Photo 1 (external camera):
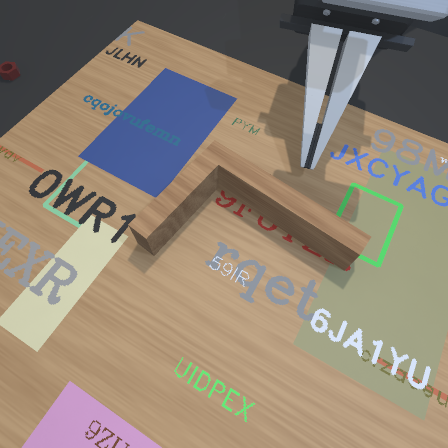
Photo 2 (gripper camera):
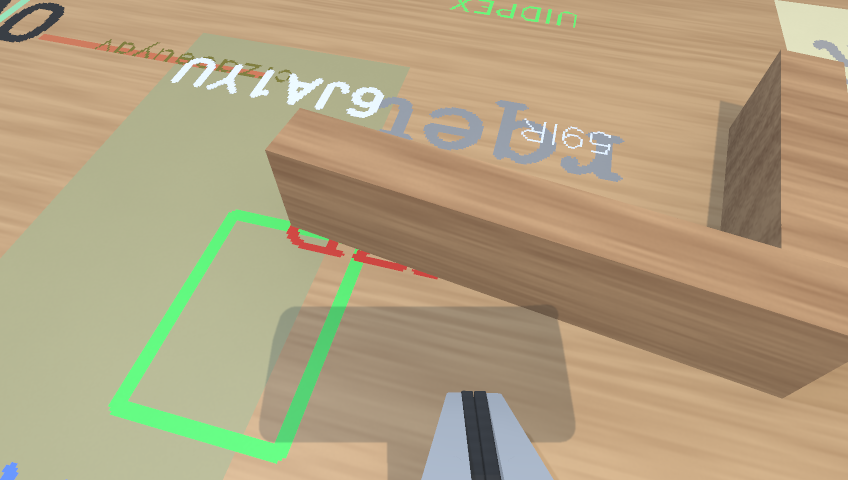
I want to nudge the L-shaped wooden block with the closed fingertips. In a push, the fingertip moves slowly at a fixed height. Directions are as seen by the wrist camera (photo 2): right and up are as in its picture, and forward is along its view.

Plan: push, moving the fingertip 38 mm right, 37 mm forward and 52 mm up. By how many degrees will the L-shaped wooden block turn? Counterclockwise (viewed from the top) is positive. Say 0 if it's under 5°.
-16

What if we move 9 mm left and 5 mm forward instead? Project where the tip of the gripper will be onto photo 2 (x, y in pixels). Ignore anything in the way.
(430, 398)

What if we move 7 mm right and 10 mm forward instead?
(497, 390)

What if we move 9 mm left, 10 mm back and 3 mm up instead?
(431, 406)
